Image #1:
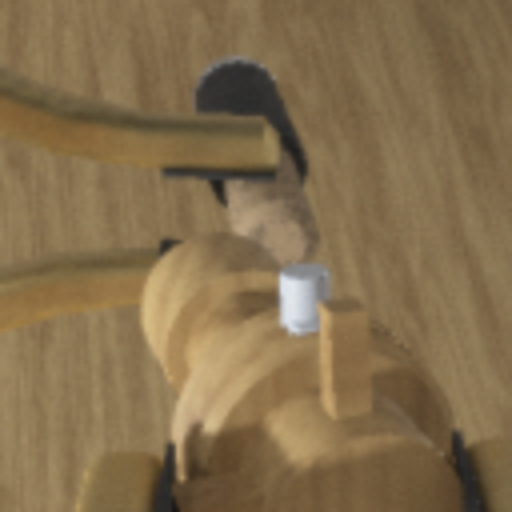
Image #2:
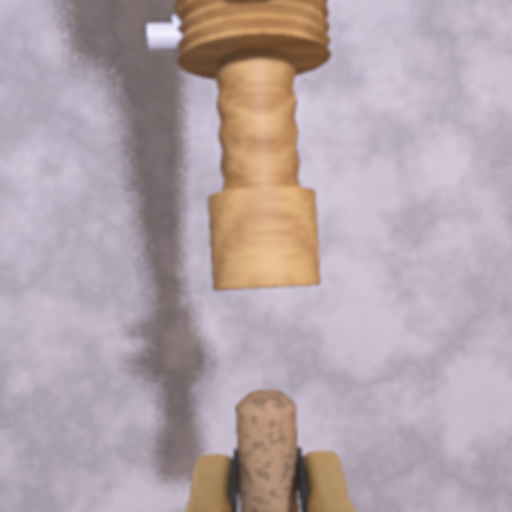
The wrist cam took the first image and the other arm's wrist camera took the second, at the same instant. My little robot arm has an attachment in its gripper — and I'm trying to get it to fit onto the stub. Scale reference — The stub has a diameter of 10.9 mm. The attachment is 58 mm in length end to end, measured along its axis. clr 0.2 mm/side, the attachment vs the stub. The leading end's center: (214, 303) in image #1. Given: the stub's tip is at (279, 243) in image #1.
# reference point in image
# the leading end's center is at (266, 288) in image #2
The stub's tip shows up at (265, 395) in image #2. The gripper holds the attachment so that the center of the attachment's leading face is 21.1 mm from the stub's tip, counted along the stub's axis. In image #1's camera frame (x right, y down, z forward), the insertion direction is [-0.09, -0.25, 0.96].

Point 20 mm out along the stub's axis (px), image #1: (294, 295)
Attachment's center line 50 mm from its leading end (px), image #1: (343, 489)
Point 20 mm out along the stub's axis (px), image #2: (261, 285)
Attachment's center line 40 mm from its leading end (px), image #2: (253, 38)
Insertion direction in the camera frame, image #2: [0.03, 0.98, 0.20]
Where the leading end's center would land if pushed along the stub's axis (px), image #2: (271, 412)
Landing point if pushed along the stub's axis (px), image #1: (206, 248)

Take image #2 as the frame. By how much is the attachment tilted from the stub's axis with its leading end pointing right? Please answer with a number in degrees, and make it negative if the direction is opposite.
1

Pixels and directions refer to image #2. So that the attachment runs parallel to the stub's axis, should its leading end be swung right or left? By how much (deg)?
Left, 1°

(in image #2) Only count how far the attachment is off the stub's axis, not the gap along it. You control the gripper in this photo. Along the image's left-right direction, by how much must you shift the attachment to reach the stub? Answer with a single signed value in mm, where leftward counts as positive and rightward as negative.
+0.8 mm

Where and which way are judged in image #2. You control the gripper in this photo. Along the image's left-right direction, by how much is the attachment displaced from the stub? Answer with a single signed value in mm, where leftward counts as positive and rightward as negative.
-0.8 mm
